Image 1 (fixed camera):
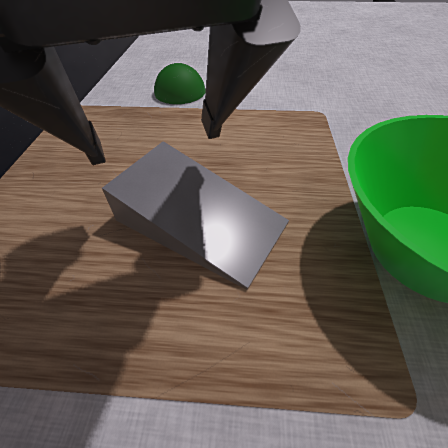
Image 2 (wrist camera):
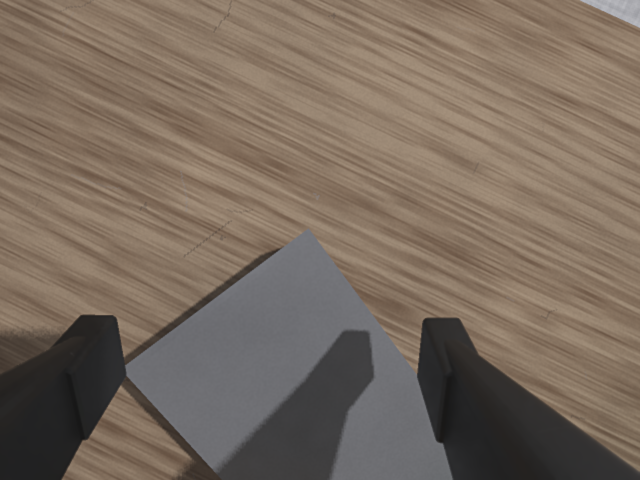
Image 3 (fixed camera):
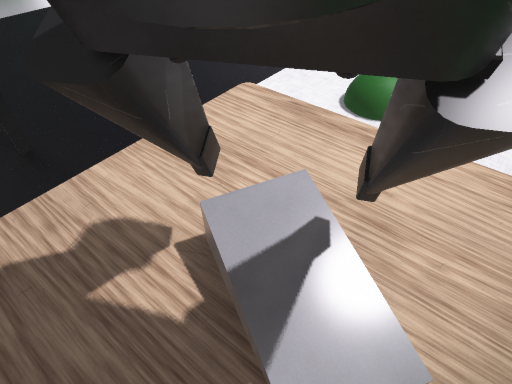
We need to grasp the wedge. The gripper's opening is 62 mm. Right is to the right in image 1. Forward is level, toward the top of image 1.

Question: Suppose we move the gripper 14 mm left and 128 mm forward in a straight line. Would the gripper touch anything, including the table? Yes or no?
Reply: No
